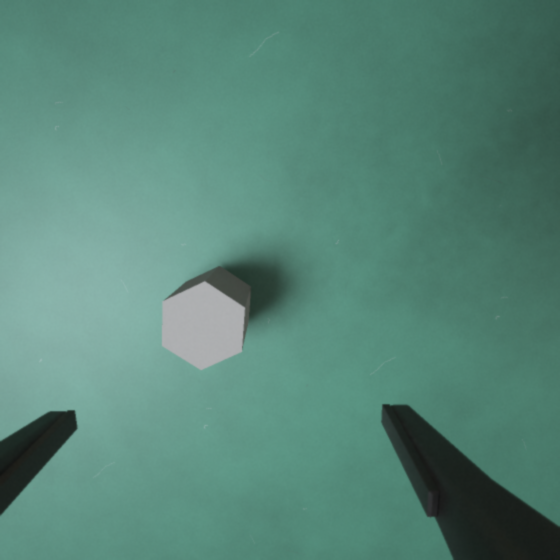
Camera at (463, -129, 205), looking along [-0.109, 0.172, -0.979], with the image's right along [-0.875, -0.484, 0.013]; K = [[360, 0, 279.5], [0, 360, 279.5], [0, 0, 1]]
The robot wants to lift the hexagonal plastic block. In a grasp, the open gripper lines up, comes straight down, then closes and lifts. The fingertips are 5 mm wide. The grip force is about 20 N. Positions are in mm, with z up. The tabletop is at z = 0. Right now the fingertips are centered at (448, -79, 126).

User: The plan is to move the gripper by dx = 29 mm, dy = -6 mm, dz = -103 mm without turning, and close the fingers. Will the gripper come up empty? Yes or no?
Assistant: Yes

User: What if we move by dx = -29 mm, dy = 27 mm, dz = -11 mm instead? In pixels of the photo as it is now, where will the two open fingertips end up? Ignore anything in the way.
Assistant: (154, 512) and (404, 506)
